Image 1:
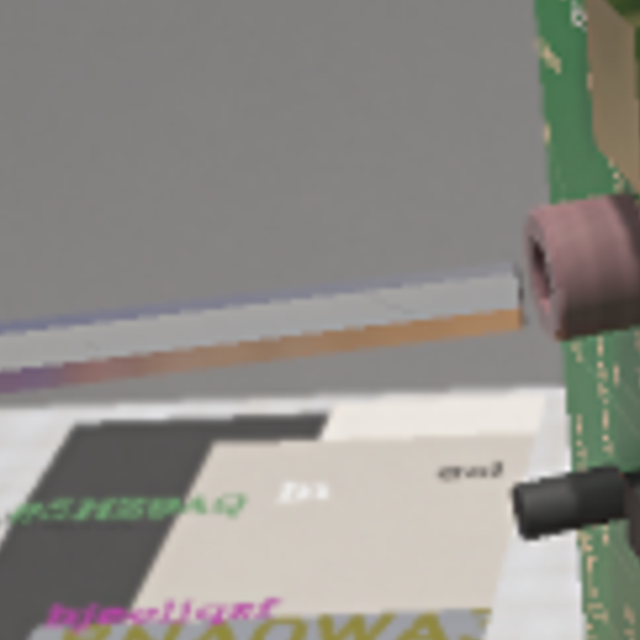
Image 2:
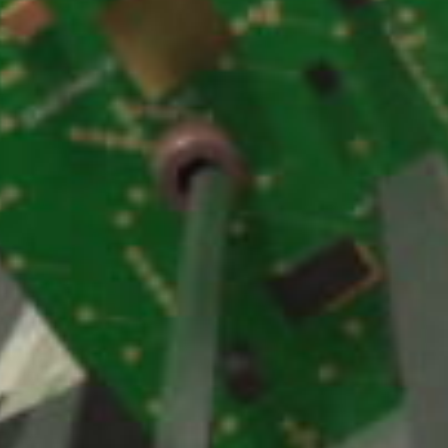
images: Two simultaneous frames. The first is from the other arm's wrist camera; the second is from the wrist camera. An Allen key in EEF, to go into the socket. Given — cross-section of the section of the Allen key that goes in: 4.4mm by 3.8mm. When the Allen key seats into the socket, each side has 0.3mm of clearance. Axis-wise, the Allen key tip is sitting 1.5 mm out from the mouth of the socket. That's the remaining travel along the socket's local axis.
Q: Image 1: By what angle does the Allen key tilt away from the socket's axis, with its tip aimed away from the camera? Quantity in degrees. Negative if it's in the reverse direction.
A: -9
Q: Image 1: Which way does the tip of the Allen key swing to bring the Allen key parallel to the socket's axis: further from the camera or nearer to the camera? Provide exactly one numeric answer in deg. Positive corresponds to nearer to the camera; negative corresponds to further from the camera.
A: -9
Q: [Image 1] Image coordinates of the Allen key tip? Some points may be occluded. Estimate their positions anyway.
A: [522, 295]
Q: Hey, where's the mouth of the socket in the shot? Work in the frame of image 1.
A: [540, 276]
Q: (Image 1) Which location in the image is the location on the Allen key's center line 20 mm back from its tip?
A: [194, 334]
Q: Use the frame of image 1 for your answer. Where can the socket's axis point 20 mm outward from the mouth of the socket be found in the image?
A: [219, 335]
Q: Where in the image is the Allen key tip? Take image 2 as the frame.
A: [212, 184]
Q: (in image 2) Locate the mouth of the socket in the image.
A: [200, 178]
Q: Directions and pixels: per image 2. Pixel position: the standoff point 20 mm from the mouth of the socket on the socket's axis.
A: [221, 246]
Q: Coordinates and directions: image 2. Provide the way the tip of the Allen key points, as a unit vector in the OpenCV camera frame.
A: [0.00, -0.27, 0.96]
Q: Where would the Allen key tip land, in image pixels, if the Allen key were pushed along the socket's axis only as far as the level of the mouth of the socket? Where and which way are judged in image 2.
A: [210, 179]
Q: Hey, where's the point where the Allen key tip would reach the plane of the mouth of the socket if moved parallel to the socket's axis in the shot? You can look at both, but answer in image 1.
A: [545, 291]
